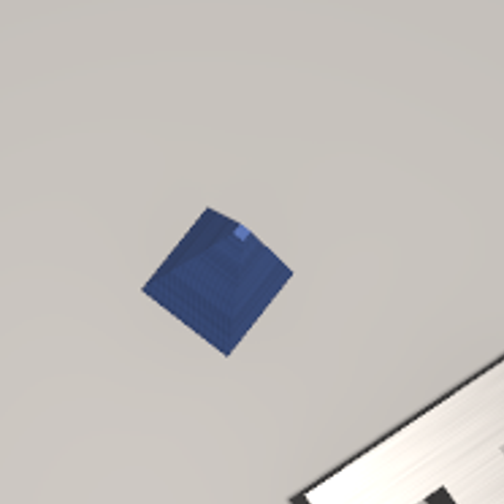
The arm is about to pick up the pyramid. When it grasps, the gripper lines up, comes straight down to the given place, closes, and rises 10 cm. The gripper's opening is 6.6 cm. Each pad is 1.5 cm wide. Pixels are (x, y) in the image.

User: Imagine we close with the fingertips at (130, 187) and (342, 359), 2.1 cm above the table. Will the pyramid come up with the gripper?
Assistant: Yes.
